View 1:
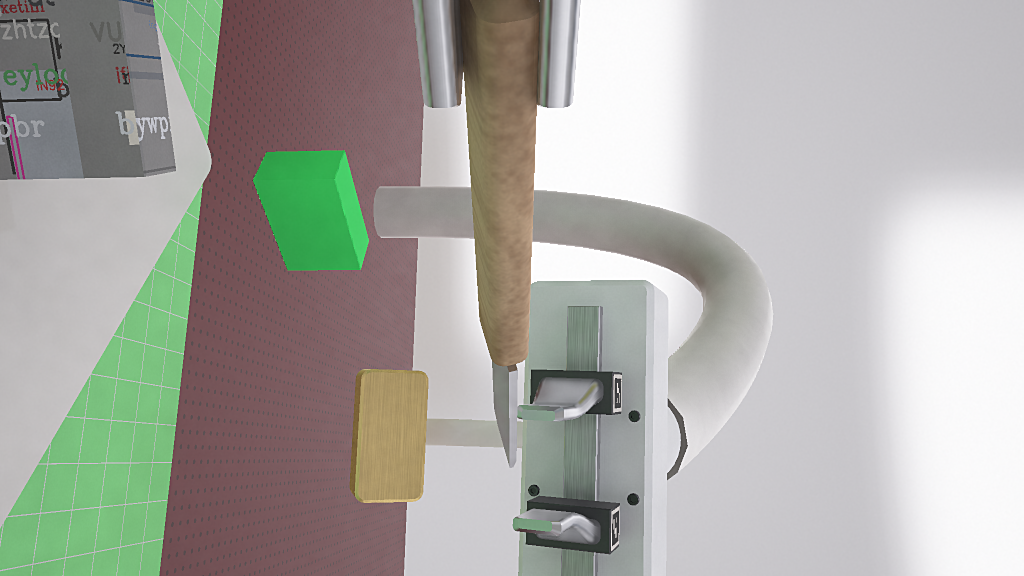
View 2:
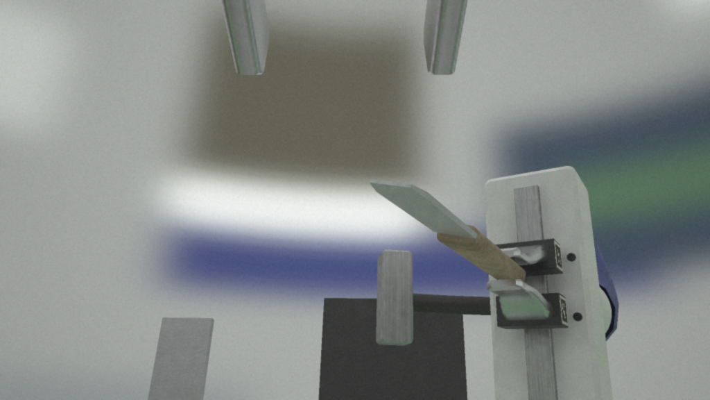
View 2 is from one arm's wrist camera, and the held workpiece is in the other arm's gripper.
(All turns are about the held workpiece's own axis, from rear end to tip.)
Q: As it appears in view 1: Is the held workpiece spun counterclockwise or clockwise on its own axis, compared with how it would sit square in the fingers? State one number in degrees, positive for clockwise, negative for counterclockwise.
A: -15
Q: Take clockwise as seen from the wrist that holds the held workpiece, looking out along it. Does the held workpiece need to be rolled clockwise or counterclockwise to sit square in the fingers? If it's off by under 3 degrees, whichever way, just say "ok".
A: clockwise
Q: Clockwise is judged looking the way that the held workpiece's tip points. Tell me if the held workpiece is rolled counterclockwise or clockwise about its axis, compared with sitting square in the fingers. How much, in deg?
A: 15 degrees counterclockwise
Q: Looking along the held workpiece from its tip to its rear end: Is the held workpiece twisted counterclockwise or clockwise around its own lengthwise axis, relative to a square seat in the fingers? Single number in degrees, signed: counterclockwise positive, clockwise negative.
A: -15
